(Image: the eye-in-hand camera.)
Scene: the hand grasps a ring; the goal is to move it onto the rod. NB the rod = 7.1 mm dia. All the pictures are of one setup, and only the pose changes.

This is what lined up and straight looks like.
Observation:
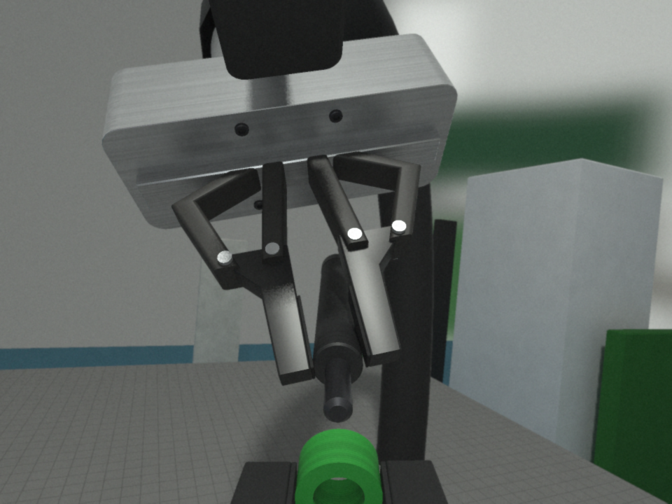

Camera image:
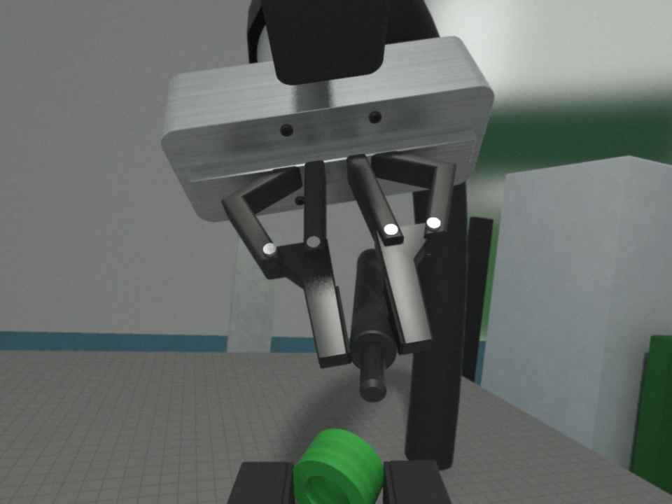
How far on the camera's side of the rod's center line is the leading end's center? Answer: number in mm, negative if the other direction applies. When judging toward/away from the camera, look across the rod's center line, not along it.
1.4
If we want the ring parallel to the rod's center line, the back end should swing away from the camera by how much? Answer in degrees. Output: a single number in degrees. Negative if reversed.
-3
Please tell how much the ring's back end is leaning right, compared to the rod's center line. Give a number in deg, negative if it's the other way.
-22
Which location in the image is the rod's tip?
(372, 394)
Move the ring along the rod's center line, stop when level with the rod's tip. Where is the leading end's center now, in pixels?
(353, 388)

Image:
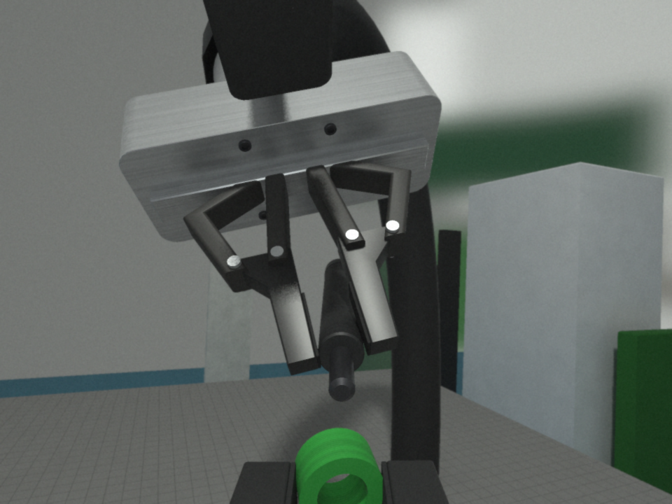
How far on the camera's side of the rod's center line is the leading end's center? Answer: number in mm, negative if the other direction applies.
0.1
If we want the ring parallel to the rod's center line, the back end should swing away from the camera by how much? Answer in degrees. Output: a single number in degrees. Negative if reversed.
2
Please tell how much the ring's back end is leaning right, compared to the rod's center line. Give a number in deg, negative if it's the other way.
11
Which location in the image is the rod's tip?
(341, 392)
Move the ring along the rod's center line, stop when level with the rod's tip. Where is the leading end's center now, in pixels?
(334, 392)

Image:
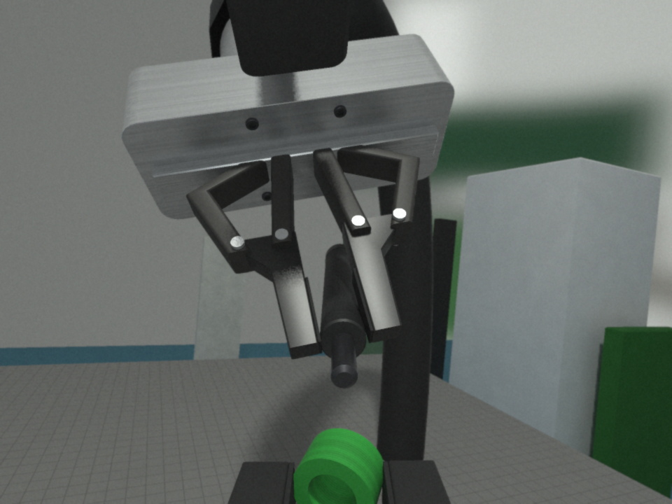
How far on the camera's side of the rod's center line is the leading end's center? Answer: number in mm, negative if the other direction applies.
-2.2
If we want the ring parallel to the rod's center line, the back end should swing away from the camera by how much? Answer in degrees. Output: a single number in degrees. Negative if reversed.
2
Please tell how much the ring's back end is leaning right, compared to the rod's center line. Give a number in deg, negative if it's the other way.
-19
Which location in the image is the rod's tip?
(344, 379)
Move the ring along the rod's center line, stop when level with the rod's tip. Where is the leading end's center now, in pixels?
(344, 386)

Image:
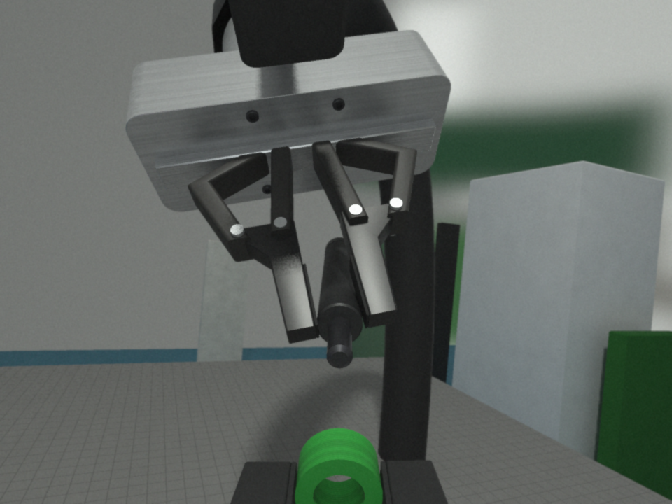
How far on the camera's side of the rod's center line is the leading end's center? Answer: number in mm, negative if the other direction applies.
-6.5
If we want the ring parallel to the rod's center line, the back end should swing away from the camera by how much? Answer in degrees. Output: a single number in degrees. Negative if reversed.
2
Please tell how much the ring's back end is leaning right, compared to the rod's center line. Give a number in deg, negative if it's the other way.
1
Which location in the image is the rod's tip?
(339, 359)
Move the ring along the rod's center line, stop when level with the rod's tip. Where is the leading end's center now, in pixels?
(338, 380)

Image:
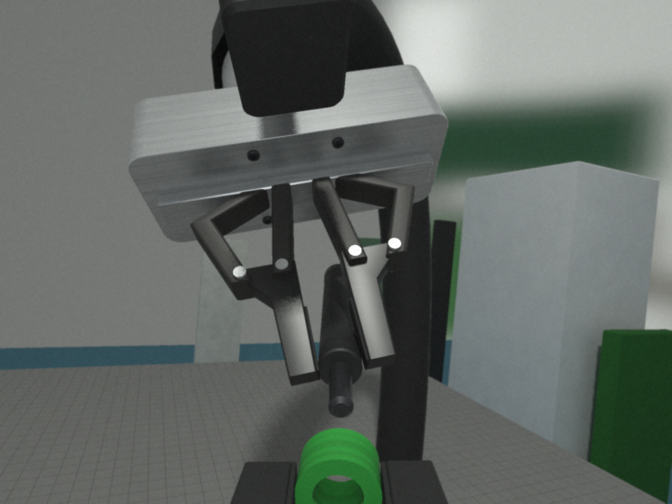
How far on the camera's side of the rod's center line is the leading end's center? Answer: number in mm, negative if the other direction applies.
9.6
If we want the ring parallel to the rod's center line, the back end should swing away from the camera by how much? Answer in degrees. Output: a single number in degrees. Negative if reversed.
3
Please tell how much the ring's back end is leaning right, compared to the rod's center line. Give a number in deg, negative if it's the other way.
-3
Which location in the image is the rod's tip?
(340, 410)
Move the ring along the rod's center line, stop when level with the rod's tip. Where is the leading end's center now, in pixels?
(338, 379)
